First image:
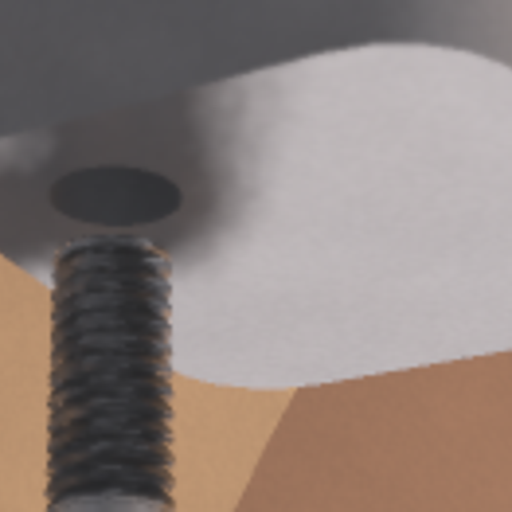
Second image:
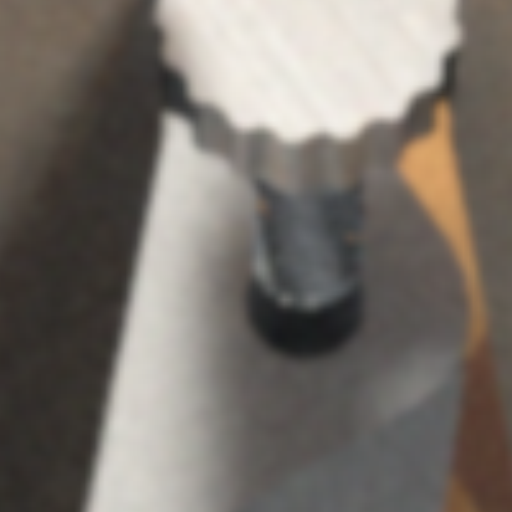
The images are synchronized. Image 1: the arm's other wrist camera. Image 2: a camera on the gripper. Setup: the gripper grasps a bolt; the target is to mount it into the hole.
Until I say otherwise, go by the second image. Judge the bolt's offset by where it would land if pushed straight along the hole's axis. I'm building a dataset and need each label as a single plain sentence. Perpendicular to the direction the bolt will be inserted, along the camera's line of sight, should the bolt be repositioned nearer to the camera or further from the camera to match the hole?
It should be repositioned nearer to the camera.
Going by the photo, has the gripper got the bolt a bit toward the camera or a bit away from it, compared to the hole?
A bit away from the camera, 1.7 mm.
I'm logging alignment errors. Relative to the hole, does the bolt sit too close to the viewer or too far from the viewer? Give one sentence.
It sits too far from the viewer.
